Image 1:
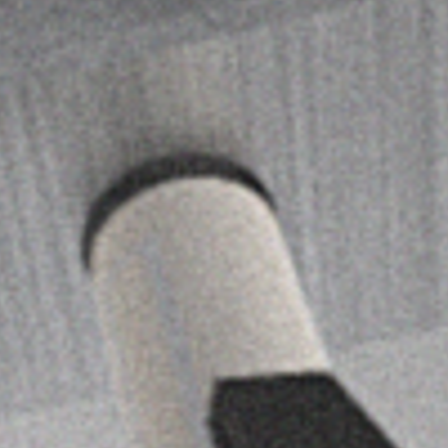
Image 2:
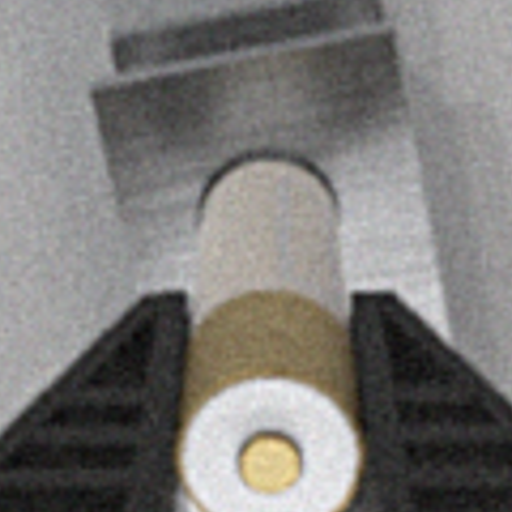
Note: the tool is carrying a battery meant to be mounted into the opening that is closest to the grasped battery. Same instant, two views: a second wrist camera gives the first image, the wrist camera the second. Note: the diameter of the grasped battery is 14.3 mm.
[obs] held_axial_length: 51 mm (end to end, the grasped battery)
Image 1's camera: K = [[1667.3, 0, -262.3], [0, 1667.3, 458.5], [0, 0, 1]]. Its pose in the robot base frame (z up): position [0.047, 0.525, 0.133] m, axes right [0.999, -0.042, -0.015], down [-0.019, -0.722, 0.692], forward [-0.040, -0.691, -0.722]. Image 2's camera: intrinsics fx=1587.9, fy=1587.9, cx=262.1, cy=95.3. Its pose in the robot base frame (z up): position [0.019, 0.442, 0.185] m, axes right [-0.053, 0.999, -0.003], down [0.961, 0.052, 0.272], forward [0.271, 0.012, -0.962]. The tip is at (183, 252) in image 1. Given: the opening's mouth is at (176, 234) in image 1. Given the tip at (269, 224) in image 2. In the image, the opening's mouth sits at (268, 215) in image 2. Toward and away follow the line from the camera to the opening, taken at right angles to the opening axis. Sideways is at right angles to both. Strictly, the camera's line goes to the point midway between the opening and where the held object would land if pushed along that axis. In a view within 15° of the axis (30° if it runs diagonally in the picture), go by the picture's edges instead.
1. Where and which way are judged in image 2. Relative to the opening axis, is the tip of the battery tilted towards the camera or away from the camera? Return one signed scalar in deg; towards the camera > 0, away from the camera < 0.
0
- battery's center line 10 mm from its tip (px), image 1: (207, 334)
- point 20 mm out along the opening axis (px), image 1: (226, 403)
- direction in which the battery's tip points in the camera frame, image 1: [0.02, -0.69, 0.72]
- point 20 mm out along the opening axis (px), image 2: (268, 288)
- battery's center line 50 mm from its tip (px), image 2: (270, 458)
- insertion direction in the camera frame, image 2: [0.00, -0.27, 0.96]
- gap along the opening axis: 3 mm
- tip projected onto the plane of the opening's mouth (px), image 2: (269, 216)
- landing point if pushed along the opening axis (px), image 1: (177, 233)

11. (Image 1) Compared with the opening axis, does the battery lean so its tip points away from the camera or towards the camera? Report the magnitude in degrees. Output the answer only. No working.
0°
